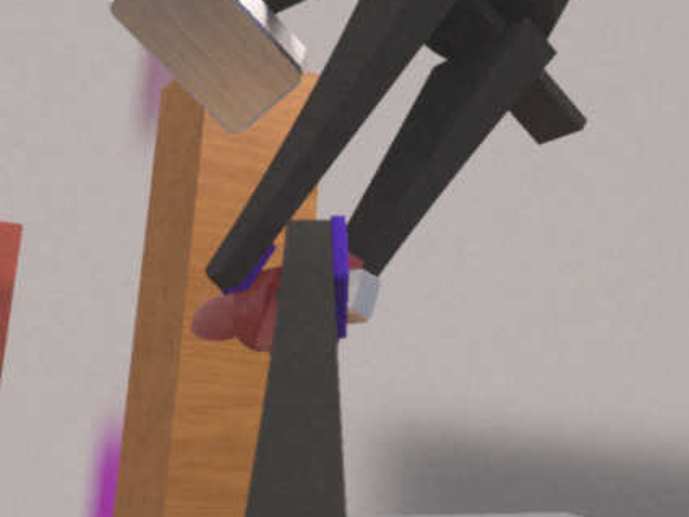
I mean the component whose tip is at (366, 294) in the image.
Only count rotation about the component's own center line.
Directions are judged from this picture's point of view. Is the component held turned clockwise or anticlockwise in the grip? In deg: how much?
16 degrees anticlockwise
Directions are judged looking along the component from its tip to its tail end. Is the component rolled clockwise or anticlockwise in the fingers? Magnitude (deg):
16 degrees anticlockwise
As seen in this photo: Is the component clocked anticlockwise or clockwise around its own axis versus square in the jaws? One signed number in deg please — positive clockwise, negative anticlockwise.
-16
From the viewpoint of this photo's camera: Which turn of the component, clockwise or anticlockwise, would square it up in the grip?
Clockwise
